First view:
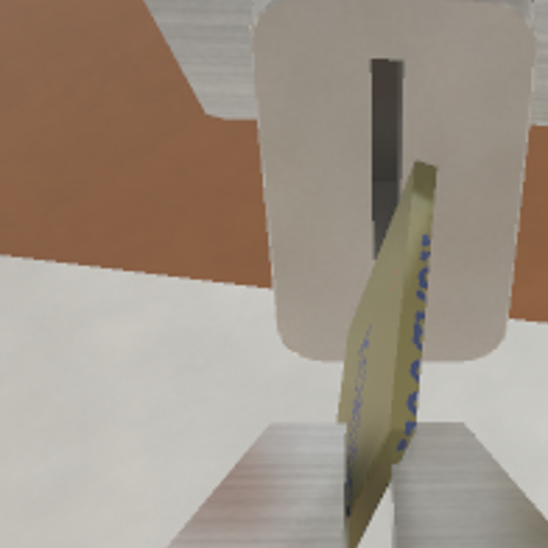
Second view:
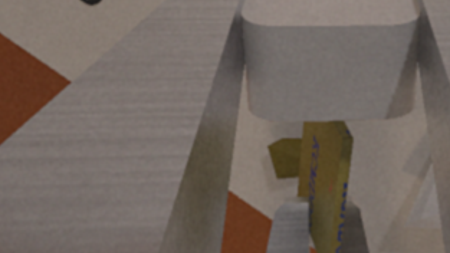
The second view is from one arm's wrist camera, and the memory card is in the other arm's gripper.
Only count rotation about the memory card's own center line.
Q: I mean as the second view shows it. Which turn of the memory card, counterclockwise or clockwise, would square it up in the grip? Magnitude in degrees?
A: 16° clockwise
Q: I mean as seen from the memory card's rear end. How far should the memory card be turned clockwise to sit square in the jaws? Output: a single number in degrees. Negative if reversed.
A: -16
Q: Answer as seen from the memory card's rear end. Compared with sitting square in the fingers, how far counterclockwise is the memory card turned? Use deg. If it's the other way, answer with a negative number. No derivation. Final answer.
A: -16
